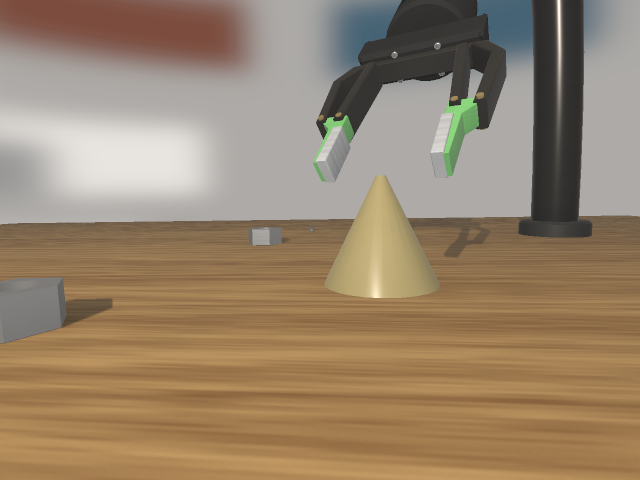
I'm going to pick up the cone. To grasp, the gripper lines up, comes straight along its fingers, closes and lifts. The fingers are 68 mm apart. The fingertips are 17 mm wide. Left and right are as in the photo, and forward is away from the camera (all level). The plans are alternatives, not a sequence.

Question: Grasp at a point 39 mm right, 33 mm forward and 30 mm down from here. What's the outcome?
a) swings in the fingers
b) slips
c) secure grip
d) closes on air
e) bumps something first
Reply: d

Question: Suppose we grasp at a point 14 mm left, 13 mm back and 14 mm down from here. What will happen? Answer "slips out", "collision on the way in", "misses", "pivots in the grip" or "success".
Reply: misses
